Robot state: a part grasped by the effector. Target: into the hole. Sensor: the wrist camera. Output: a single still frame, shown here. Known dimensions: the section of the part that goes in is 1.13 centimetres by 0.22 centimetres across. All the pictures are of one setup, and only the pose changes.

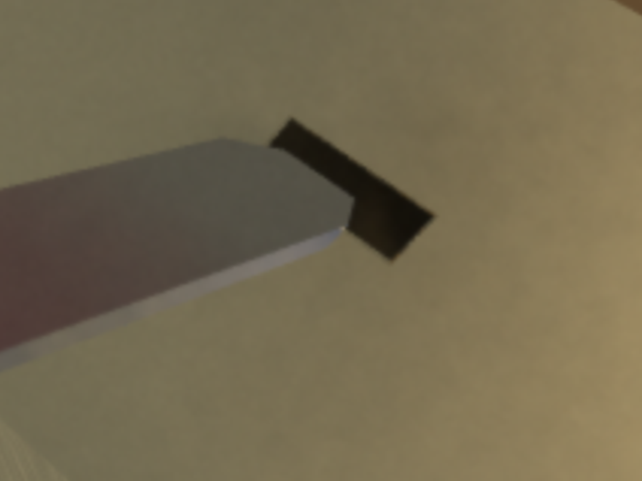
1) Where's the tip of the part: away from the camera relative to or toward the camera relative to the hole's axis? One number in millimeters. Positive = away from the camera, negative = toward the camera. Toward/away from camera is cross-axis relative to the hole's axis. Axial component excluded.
-1.2
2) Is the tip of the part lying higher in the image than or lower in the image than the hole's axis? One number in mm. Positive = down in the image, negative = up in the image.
-1.2
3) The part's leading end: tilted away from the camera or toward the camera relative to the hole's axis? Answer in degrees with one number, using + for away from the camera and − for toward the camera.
-3
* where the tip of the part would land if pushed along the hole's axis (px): (352, 172)
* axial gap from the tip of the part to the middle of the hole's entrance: 9.6 mm

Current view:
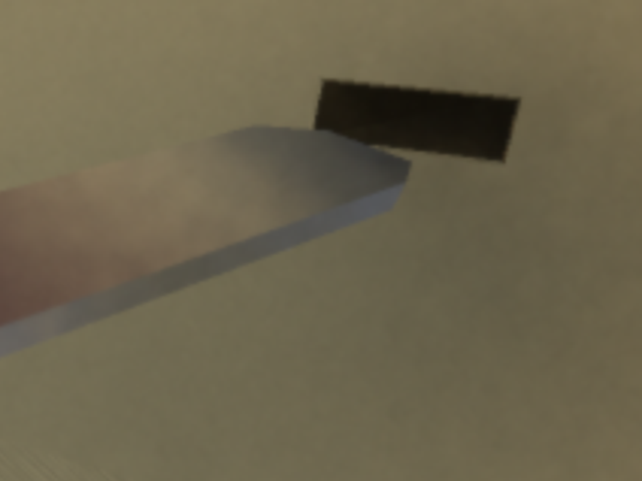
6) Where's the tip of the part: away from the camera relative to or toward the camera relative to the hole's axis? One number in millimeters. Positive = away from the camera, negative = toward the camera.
1.0
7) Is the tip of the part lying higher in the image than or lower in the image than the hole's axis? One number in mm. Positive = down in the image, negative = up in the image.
1.8
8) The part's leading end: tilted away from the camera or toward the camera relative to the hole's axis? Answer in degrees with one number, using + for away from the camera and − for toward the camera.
-2
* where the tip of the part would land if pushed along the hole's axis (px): (399, 144)
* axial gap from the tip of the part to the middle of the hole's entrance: 7.1 mm

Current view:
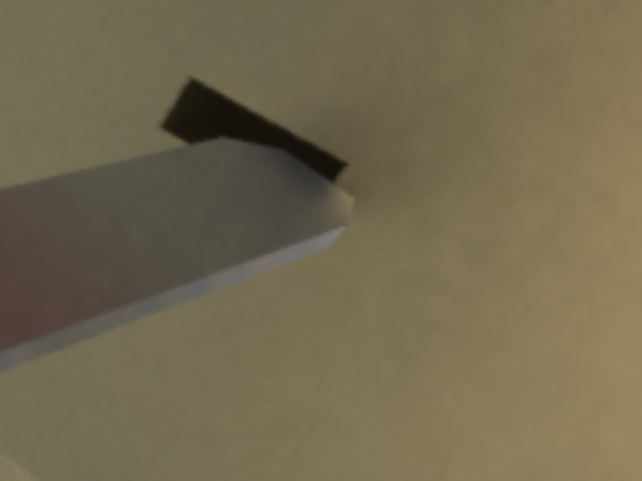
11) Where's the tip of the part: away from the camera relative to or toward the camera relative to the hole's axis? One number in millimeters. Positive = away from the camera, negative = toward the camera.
-3.7
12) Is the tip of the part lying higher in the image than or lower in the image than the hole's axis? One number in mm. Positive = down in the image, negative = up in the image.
4.5
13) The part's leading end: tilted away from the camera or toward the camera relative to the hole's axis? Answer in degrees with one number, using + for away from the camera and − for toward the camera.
-1
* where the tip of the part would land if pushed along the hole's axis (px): (315, 178)
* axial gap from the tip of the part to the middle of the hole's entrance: 0.3 mm
